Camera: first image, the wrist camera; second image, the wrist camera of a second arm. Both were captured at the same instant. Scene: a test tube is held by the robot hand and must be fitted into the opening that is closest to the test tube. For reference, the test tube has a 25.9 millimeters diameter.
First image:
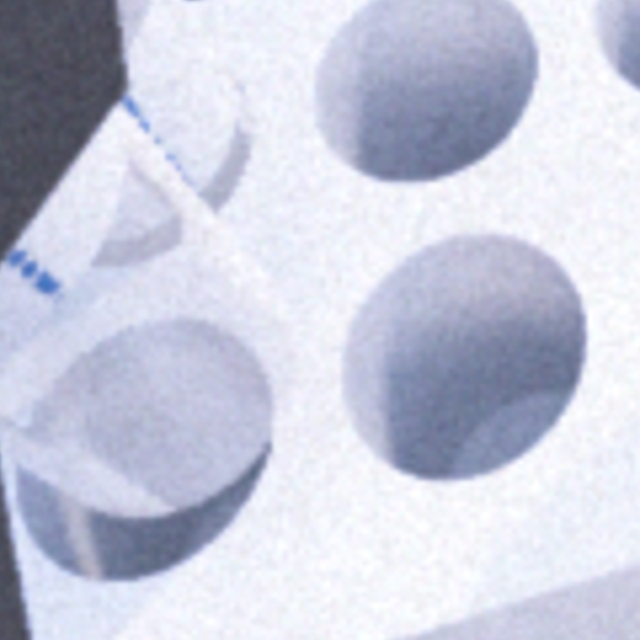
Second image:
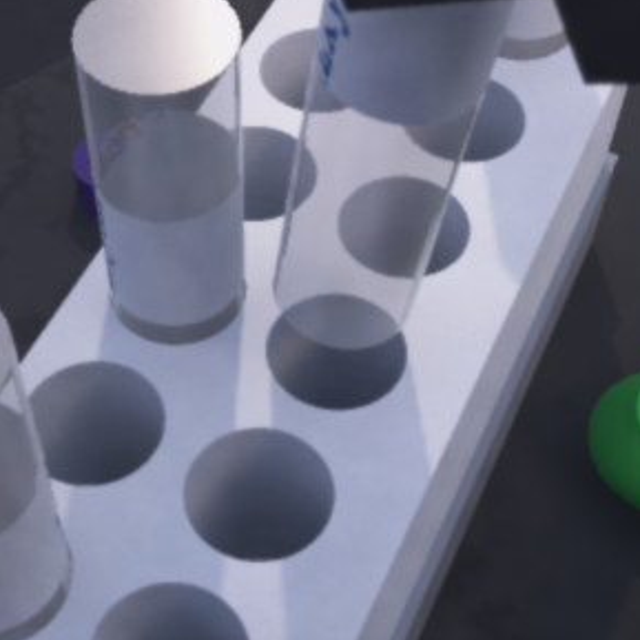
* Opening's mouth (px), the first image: x=146, y=444
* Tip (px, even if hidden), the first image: x=168, y=379
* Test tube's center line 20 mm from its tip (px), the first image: x=107, y=327
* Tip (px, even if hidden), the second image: x=342, y=292
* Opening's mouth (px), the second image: x=336, y=350
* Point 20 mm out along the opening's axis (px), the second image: x=341, y=285
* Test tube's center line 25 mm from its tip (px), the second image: x=364, y=205
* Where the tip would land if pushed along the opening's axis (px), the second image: x=339, y=325
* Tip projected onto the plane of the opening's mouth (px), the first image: x=198, y=413
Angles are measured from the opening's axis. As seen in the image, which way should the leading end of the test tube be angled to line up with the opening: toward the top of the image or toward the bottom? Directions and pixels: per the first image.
bottom
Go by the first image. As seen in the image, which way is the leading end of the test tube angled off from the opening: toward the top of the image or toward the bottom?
top
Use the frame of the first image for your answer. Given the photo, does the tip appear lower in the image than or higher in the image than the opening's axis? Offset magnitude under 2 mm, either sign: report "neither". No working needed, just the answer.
Higher
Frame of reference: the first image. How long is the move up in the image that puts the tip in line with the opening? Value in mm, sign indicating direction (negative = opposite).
-3
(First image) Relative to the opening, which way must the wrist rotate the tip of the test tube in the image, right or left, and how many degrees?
Right, 3 degrees
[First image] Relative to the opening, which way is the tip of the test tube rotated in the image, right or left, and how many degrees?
Left, 3 degrees
